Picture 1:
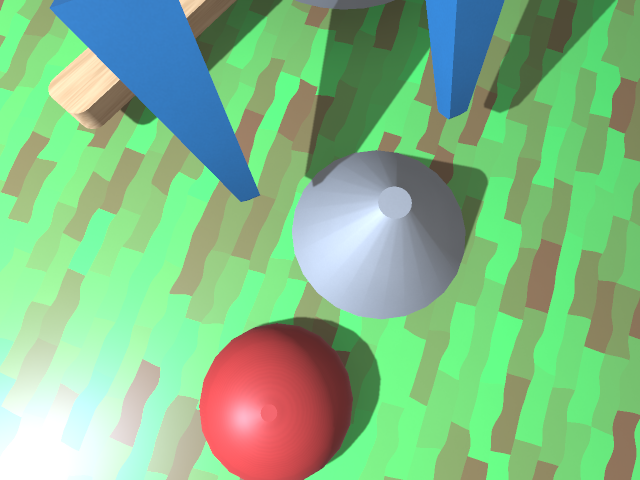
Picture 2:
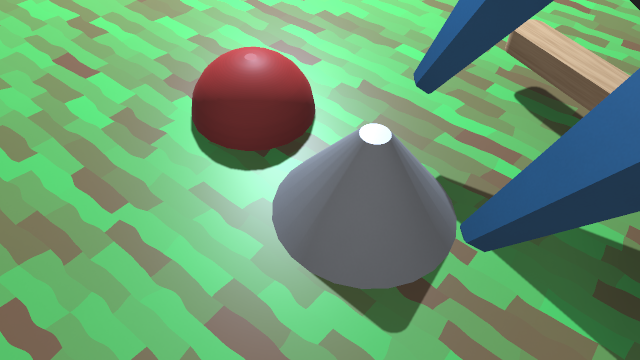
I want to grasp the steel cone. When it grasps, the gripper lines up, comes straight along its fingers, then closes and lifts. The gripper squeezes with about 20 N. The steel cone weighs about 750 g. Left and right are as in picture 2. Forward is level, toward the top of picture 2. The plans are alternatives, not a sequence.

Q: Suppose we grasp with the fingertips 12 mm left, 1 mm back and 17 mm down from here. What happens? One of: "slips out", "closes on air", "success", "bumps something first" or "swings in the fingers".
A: slips out

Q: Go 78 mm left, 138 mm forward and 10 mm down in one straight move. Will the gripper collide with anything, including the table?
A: Yes
